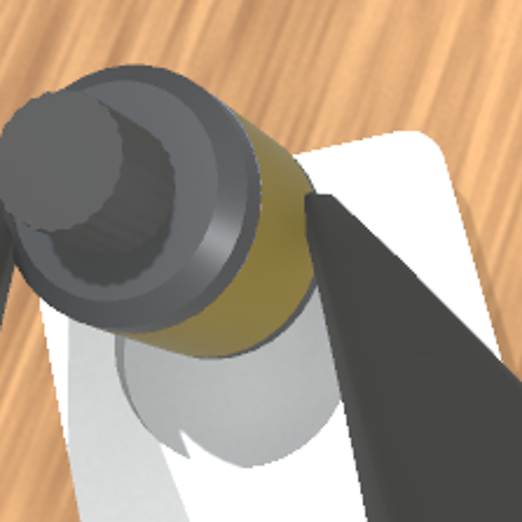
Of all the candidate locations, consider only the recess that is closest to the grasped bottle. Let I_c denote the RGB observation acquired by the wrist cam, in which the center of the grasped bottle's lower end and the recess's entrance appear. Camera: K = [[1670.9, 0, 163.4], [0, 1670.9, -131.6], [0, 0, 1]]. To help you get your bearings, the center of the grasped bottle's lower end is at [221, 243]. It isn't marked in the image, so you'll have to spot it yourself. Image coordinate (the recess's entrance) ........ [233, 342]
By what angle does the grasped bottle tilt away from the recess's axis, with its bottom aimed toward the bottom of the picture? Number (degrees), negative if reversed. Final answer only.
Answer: 0

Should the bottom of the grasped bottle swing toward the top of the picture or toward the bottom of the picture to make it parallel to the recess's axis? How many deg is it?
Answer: 0 degrees

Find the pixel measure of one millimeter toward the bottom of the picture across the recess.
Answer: 10.1

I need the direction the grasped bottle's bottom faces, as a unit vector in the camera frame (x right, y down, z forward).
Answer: [0.35, 0.36, 0.86]

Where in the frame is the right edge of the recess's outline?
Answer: [352, 341]

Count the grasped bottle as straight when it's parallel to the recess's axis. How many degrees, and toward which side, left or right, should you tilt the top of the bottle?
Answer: 17 degrees, right

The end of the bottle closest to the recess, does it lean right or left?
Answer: It leans right.

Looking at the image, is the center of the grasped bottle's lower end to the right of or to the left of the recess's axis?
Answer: Left

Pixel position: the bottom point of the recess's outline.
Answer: [235, 469]

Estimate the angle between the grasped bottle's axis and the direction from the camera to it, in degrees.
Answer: 21 degrees

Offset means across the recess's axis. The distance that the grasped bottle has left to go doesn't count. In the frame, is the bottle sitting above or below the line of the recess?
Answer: Above

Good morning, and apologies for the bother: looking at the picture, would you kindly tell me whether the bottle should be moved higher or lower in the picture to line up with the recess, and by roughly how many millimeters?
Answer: Lower, by 9 mm

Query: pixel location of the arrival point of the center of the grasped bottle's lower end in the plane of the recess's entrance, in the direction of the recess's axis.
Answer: [222, 250]
